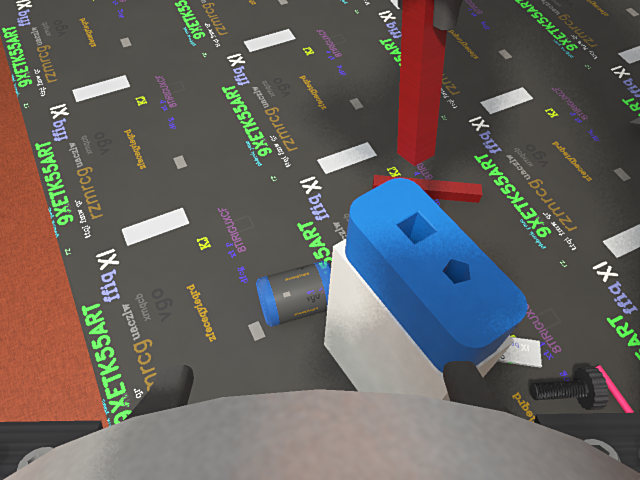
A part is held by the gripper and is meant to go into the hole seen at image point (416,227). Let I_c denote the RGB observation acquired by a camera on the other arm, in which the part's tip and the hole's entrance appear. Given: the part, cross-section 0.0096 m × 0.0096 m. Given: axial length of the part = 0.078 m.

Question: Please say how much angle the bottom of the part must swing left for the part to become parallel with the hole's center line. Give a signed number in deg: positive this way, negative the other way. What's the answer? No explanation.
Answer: 9
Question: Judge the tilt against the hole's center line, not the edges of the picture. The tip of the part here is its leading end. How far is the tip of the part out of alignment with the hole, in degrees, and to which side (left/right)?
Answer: 9 degrees, right
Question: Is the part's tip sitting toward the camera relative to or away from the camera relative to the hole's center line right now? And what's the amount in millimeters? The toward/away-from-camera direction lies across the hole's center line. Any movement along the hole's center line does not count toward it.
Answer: Away, 15 mm
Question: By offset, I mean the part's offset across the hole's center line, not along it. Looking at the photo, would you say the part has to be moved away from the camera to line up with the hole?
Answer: No
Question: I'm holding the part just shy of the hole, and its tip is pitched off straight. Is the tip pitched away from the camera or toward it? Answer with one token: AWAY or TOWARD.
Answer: TOWARD
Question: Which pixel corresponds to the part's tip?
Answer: (415, 154)
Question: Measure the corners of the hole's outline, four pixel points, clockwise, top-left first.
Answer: (396, 223), (418, 211), (436, 230), (414, 243)
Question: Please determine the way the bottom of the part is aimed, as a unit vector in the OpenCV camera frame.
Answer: [0.08, 0.66, 0.74]
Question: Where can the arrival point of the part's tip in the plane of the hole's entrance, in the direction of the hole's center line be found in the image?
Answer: (405, 191)
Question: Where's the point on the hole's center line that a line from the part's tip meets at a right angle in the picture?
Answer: (428, 191)
